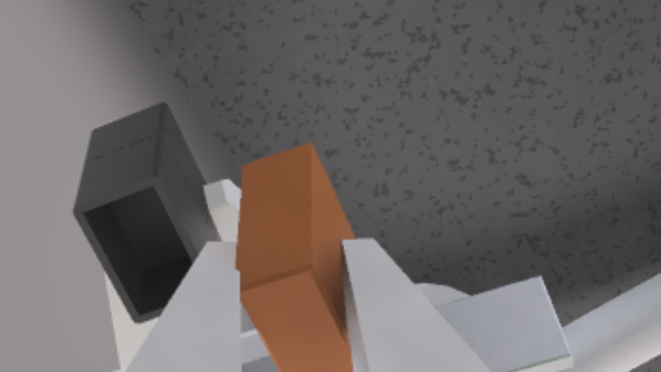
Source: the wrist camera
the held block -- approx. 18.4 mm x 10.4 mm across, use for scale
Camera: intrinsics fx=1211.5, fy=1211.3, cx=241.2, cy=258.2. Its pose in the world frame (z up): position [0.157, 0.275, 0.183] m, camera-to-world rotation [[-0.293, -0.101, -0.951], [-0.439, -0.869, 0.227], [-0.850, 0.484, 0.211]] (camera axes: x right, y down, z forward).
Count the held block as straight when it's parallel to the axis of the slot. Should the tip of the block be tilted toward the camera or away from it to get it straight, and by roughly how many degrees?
Away from the camera, 7°
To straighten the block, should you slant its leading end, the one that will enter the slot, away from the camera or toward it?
away
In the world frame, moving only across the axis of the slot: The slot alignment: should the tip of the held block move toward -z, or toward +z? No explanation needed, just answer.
+z
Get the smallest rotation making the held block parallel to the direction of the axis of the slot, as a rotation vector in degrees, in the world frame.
[4, 5, 4]
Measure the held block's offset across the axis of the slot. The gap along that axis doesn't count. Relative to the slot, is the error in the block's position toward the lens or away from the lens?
Toward the lens
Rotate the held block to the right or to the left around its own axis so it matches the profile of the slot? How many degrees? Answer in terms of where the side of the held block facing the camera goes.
0°
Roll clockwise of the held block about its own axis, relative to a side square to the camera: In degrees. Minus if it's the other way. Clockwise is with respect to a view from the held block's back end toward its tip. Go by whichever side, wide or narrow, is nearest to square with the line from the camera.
-22
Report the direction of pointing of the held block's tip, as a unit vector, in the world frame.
[-0.71, 0.69, -0.16]
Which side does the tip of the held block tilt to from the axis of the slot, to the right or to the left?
right
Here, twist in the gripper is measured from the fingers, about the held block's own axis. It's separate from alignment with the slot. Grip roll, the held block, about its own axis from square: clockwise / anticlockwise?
anticlockwise
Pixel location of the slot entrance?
(146, 252)
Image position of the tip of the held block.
(301, 202)
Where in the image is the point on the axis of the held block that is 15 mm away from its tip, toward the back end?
(300, 265)
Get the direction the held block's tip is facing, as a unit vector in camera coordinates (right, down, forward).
[0.04, -0.60, 0.80]
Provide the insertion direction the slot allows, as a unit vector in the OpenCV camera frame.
[-0.01, -0.50, 0.87]
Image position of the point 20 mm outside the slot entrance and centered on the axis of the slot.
(137, 326)
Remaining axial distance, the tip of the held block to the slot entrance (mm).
1 mm
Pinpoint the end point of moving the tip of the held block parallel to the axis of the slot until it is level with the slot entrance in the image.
(300, 197)
